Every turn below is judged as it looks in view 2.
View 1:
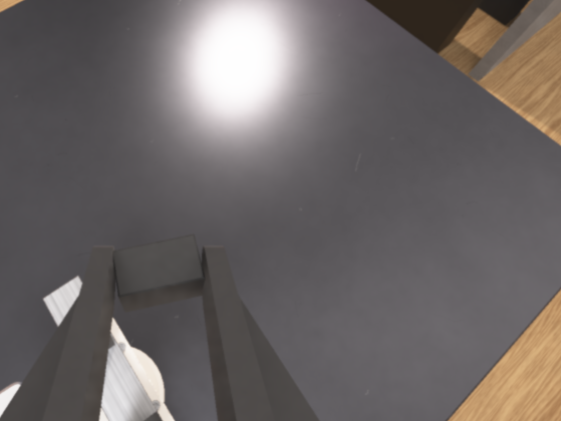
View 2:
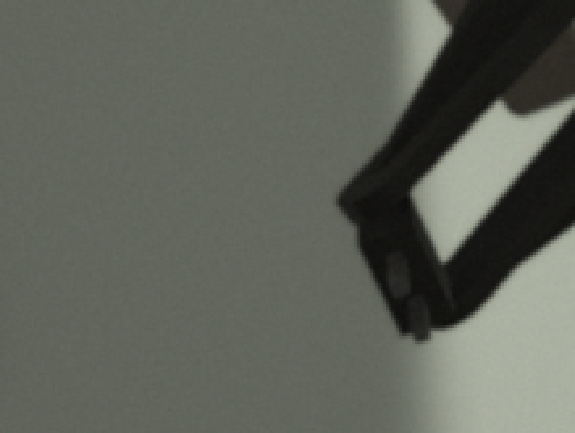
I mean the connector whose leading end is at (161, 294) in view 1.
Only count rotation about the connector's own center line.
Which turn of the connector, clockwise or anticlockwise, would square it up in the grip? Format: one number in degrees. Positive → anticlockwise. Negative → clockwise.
11
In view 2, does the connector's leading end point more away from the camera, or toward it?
toward
